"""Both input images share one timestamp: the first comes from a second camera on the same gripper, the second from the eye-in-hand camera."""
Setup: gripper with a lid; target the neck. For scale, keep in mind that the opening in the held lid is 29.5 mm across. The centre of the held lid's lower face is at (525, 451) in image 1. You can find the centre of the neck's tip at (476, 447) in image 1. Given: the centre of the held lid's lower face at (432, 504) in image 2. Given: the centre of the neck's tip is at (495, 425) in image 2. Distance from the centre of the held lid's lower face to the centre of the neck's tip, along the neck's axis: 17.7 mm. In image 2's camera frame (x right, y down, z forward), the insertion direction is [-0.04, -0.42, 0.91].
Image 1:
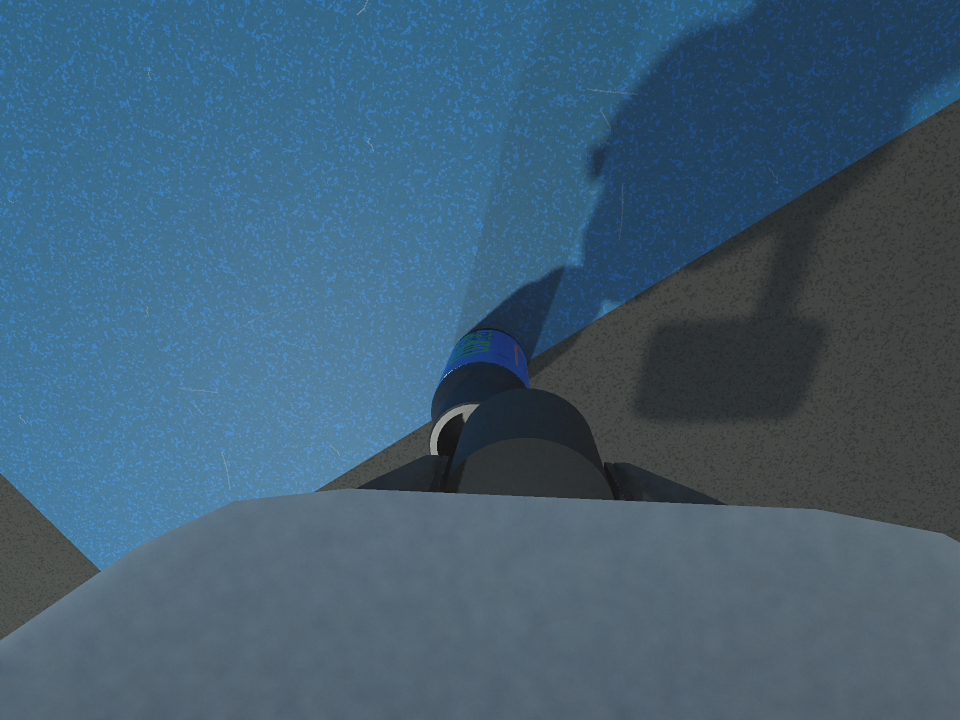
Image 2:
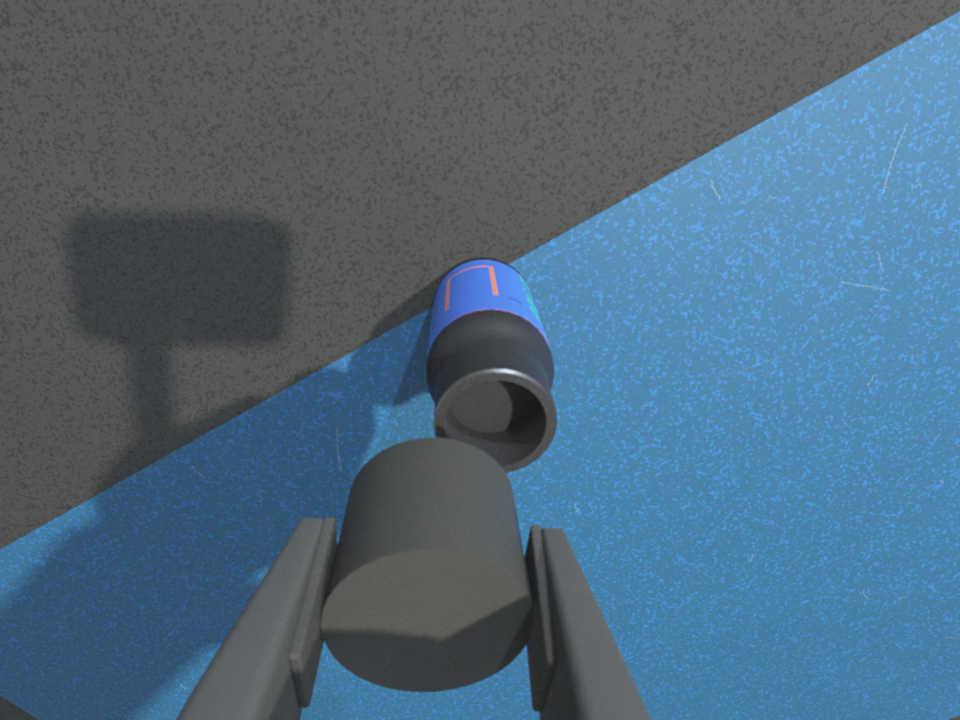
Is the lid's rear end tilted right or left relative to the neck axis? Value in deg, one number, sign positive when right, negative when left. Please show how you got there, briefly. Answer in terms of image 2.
Leading end at (432, 504)
20 mm back along its center line: (430, 583)
If it were straight, that would be at (426, 582)
The difference has a component of 3.2 px right
At about 5.73 px/mm, that's 3.2 / 5.73 = 0.6 mm
Its rear end leans asin(0.6 / 20) = 2° that way, so its leading end points left
Final answer: 2
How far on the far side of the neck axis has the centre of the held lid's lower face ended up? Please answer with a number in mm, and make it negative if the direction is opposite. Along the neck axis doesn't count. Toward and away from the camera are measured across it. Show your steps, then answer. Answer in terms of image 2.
Image 2: leading end at (432, 504), neck at (495, 425)
Image 1: leading end at (525, 451), neck at (476, 447)
Let g be the gap along the axis, d the offset away from image 2's camera, and s the offset to the right in image 2
s ≈ -14.2 mm
In image 2 it looks 14.8 mm out along the axis: 0.55 g + 0.83 d + 0.09 s = 14.8
In image 1 it looks -0.8 mm out along the axis: 0.47 g - 0.87 d + 0.17 s = -0.8
Solving: g = 17.6 mm, d = 7.7 mm
Final answer: 7.7
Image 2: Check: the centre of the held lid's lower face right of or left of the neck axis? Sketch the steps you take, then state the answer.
Leading end at (432, 504), neck at (495, 425)
Gap along the axis ≈ 17.7 mm
Pushed straight on, it lands at (435, 453)
Its miss has a component of 60.4 px left
Scale that way ≈ 4.25 px/mm
Offset = 60.4 / 4.25 = 14.2 mm
Final answer: Left
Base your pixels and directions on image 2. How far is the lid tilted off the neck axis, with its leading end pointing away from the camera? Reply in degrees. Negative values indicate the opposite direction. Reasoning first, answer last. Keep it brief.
Leading end at (432, 504)
20 mm back along its center line: (430, 583)
If it were straight, that would be at (426, 582)
The difference has a component of 1.9 px away from the camera
At about 4.15 px/mm, that's 1.9 / 4.15 = 0.5 mm
Its rear end leans asin(0.5 / 20) = 1° that way, so its leading end points toward the camera
Final answer: -1
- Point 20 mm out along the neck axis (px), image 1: (471, 484)
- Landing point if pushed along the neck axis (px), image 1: (523, 422)
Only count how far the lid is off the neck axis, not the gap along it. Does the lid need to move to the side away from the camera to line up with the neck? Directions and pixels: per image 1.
Yes
